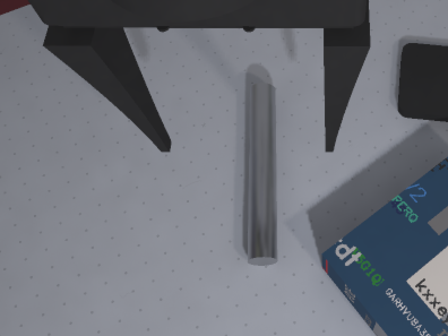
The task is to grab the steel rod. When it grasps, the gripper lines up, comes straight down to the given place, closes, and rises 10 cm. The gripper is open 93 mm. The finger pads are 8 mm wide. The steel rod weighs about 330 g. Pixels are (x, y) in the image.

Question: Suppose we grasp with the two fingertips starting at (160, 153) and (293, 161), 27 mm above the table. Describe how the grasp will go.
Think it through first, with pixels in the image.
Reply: Way in: clear.
Between the pads: nothing. They close 7 mm short of it.
Answer: The fingers miss it, and close on air.
